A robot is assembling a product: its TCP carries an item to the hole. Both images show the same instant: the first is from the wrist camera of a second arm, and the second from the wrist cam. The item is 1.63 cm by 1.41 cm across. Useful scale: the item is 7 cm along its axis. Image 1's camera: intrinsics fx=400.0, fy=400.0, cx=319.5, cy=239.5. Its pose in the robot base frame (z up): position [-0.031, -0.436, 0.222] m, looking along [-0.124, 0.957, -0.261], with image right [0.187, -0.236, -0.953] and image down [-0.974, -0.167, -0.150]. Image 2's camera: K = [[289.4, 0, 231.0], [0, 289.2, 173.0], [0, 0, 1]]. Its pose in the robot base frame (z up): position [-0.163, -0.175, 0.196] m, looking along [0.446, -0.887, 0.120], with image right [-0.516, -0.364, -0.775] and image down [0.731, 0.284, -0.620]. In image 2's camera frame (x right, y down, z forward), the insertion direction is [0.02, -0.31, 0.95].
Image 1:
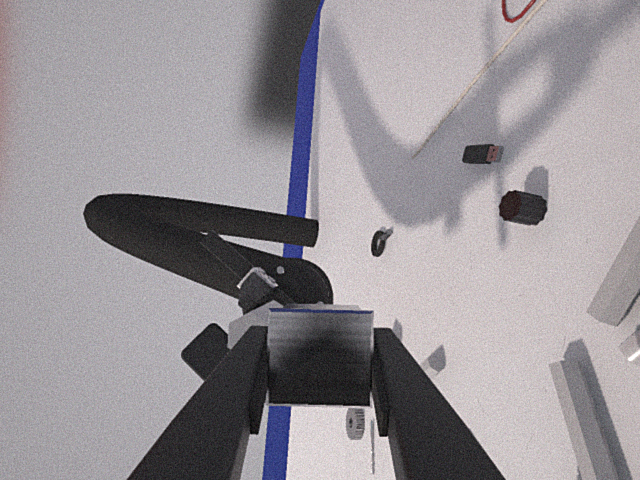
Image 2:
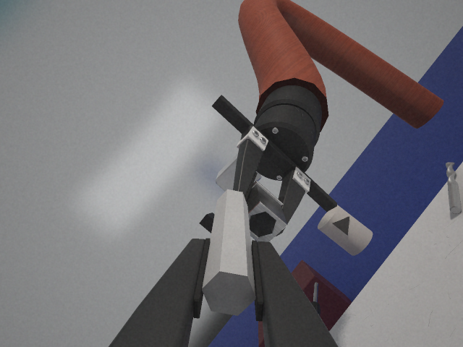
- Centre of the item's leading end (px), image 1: (248, 335)
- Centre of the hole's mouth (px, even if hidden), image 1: (321, 336)
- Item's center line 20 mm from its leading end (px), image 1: (258, 328)
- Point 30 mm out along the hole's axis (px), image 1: (322, 322)
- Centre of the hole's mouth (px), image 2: (261, 225)
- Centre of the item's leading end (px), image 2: (232, 203)
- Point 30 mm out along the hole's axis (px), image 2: (266, 255)
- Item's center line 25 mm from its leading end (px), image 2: (231, 224)
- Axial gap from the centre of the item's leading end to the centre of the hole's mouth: 10.6 mm
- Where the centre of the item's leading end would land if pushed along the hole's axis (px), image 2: (232, 195)
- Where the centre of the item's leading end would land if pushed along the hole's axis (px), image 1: (242, 341)
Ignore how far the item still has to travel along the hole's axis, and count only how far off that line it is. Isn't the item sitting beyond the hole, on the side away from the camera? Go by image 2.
No
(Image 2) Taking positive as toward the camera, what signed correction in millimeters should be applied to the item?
-19.8 mm
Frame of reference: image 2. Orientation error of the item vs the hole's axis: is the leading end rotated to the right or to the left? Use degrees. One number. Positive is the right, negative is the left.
-0.3
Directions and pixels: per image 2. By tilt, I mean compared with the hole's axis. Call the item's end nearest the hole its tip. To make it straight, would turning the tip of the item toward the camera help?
Yes
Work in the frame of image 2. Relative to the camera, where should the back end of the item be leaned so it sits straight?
Away from the camera
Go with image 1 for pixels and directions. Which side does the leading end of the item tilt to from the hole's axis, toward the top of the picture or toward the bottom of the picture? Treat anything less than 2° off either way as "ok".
ok
